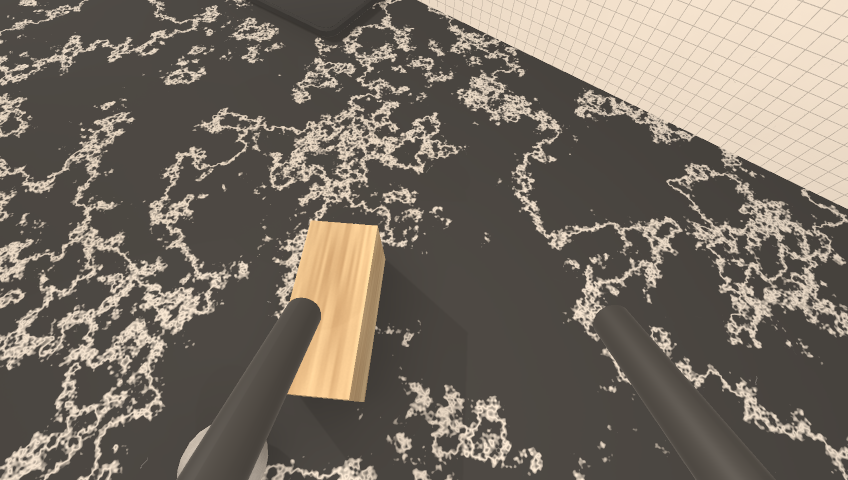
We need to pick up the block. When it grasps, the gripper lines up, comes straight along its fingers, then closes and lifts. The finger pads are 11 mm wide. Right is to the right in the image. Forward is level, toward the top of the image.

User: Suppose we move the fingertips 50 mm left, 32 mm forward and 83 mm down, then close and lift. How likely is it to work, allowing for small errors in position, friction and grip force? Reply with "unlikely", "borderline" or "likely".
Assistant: likely
